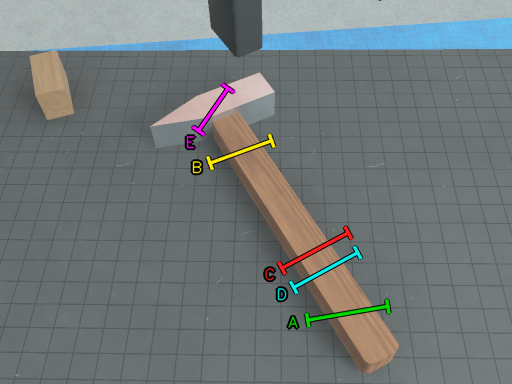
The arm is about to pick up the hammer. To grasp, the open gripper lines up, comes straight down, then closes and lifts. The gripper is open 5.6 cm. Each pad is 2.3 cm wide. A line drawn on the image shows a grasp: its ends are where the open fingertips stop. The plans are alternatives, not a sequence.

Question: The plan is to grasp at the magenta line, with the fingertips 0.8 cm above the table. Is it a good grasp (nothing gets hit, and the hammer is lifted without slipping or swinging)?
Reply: No

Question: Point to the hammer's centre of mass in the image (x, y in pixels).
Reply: (230, 123)

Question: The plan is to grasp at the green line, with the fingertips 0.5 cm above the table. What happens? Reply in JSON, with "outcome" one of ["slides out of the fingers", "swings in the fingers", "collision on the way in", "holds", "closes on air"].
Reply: {"outcome": "swings in the fingers"}

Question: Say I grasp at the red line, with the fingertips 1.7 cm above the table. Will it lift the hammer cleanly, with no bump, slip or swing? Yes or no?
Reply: No
